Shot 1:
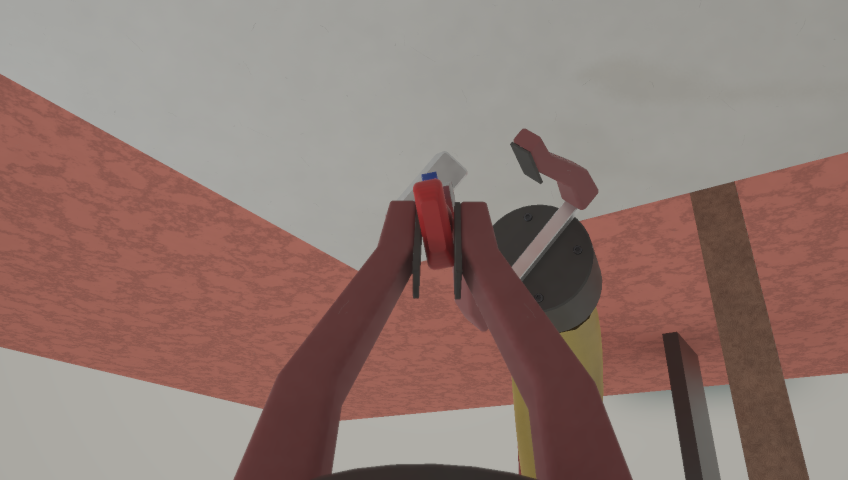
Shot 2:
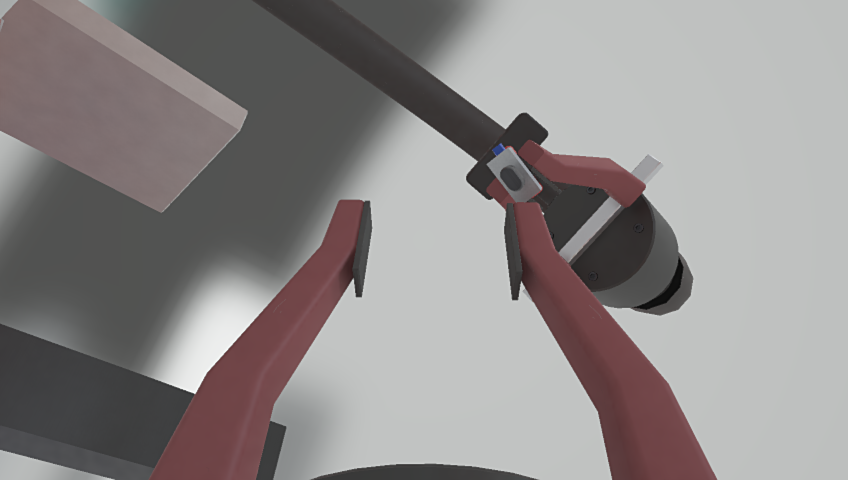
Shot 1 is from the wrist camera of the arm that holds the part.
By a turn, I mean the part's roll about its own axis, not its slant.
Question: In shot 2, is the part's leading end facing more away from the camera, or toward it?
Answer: Toward

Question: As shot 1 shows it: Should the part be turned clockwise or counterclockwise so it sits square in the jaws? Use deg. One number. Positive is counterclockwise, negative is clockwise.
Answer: -12
